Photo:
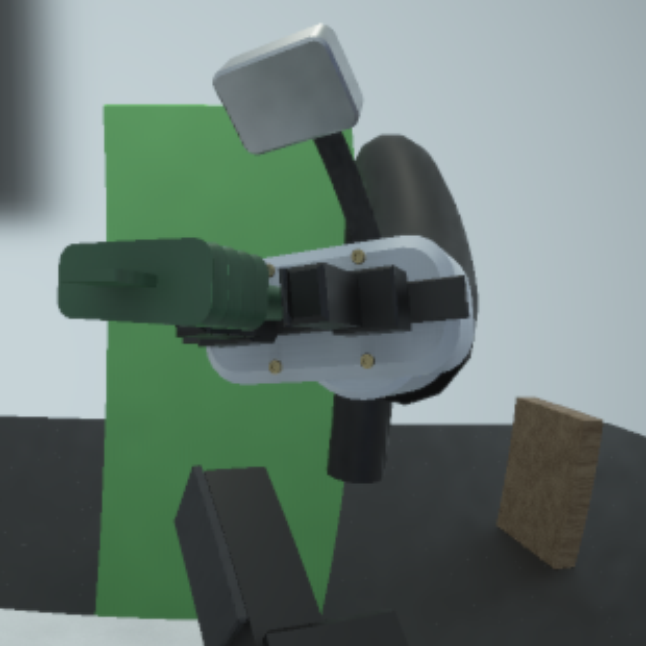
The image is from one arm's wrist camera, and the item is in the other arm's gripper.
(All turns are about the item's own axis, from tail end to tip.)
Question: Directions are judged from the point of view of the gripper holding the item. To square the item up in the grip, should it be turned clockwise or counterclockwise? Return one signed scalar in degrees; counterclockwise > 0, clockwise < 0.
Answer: -9
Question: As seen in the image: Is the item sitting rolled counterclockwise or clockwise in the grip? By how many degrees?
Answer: Clockwise, 9°
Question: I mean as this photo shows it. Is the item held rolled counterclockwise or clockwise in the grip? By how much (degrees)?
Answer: Clockwise, 9°
